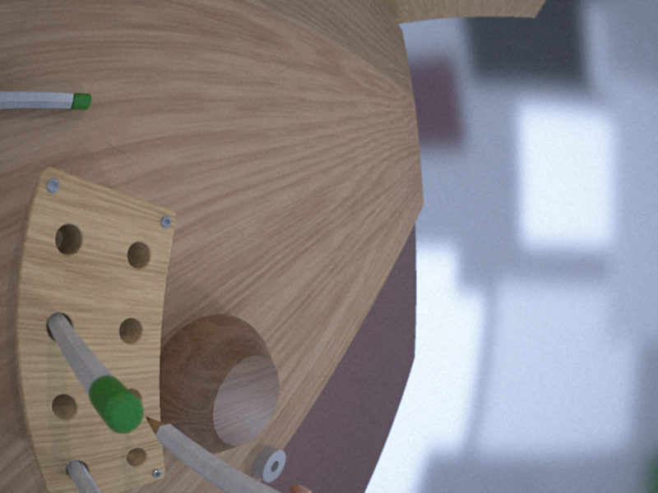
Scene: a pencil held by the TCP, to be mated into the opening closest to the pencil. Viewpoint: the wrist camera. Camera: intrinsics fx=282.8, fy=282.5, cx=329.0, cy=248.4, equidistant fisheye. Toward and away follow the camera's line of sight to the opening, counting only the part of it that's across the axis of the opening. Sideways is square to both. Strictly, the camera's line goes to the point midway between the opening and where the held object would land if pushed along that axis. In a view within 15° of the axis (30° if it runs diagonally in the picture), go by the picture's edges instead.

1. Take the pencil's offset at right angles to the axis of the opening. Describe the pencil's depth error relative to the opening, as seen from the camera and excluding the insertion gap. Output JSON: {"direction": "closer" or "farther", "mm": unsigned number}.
{"direction": "closer", "mm": 2.1}
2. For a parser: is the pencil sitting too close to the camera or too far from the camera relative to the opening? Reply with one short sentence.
It is too close to the camera.
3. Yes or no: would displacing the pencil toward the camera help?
No
